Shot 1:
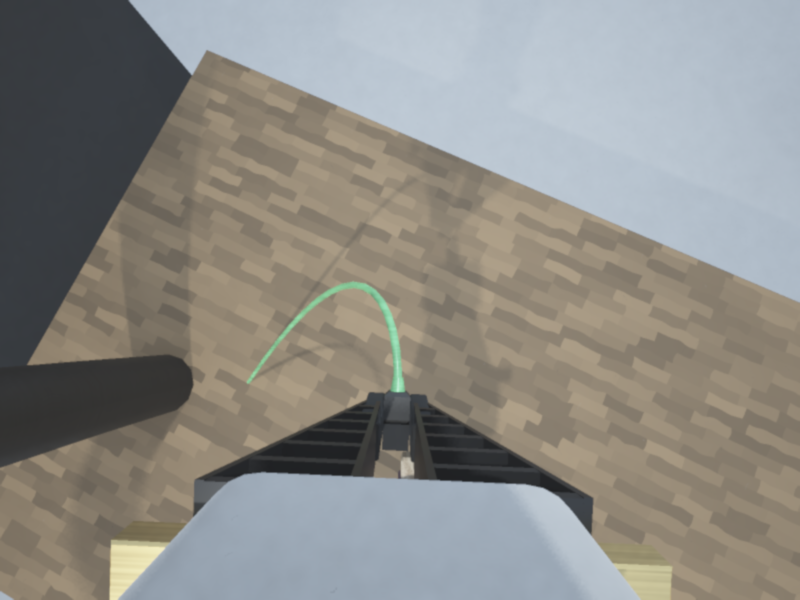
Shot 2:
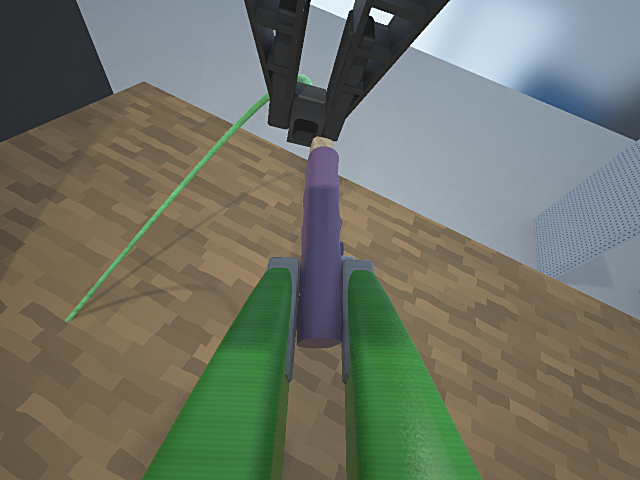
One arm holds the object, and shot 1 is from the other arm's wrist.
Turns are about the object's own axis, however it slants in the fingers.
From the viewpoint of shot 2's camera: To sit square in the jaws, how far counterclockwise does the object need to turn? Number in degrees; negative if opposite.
14

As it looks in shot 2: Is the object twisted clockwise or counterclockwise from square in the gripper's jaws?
Clockwise

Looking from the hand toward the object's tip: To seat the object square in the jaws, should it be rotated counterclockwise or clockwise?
Counterclockwise

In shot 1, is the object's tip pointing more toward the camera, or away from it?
Toward

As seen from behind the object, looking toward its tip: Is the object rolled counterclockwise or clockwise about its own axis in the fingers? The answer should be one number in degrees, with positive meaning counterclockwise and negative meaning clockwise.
-14
